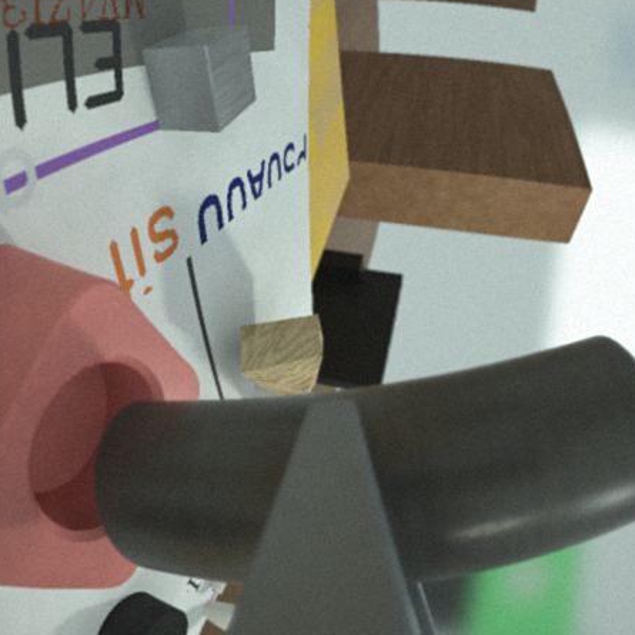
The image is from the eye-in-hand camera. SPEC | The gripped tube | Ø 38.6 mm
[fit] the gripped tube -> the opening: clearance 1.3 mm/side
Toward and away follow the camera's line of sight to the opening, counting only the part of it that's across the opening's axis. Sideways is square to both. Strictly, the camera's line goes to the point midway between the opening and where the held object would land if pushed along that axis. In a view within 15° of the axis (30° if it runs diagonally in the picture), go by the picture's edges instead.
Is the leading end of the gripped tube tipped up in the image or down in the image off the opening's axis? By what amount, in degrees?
17 deg down
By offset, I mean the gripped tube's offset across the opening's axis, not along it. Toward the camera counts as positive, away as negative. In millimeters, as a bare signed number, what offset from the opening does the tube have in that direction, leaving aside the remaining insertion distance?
-7
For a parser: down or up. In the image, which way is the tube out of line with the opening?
down
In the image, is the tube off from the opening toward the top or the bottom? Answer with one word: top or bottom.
bottom
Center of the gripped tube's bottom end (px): [155, 485]
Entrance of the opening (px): [108, 453]
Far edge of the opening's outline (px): [151, 477]
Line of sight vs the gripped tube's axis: 54 deg
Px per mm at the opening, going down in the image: 4.3
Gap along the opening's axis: 9 mm
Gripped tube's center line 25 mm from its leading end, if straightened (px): [261, 528]
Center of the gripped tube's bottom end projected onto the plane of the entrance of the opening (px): [123, 469]
